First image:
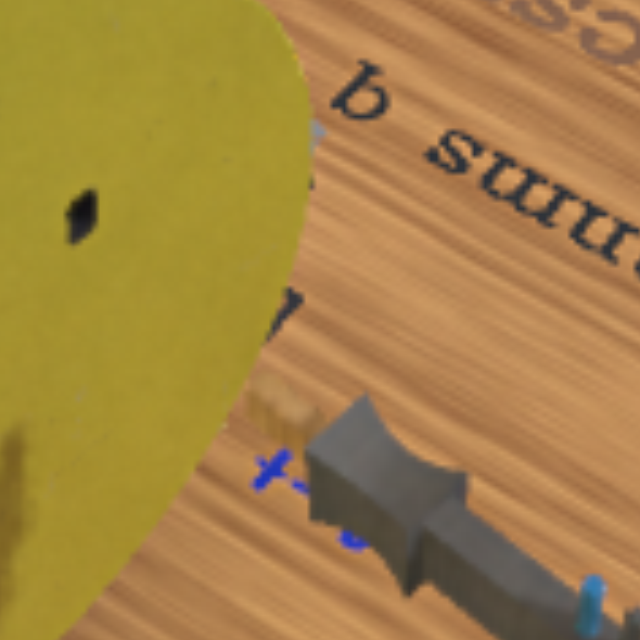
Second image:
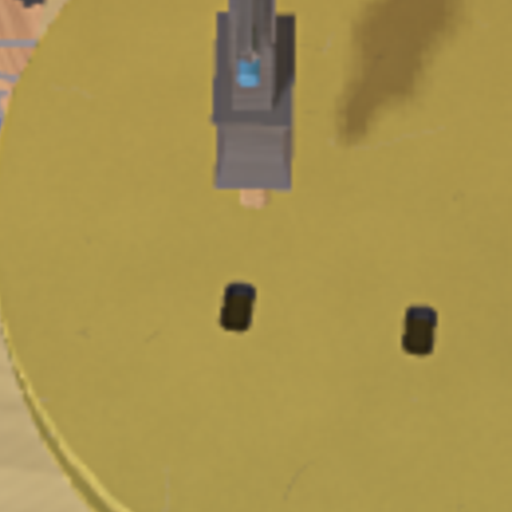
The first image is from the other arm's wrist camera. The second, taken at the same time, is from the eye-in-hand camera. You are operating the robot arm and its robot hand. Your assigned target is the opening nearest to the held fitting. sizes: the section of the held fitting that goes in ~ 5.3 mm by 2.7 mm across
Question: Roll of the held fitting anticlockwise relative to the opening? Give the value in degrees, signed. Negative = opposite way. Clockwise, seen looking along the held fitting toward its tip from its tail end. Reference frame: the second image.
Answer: +6
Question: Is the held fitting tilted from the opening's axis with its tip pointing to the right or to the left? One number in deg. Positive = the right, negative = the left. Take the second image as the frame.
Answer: +1
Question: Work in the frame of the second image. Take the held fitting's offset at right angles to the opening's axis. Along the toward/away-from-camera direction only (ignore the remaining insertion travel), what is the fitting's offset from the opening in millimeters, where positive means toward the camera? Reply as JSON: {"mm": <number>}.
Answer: {"mm": -0.9}
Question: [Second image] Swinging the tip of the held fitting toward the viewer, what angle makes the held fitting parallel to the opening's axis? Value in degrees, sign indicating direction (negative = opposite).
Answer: +2
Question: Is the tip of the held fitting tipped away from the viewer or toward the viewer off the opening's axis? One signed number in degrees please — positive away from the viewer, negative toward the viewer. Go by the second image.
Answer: +2
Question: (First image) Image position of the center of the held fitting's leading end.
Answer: (257, 394)
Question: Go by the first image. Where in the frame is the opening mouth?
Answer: (81, 217)
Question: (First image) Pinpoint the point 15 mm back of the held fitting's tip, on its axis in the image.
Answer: (400, 508)
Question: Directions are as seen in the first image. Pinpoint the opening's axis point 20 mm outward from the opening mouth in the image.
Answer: (254, 361)
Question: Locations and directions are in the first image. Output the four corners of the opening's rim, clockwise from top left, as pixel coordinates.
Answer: (67, 205), (94, 185), (95, 229), (69, 248)
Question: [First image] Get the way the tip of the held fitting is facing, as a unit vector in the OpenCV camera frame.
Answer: [-0.71, -0.56, 0.42]
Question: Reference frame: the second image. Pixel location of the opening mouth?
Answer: (237, 306)
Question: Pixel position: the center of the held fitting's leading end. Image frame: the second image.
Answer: (255, 184)
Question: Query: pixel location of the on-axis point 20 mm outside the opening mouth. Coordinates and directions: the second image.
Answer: (237, 203)
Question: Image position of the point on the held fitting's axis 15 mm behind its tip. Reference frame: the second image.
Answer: (254, 92)
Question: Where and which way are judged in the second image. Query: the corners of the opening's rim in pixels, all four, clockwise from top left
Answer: (227, 281), (256, 285), (248, 332), (219, 328)
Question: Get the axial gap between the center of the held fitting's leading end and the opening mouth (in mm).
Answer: 21.9
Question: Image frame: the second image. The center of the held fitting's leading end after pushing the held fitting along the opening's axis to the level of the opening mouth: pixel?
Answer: (253, 299)
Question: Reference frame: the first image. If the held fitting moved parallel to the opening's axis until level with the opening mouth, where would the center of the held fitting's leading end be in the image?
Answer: (68, 235)
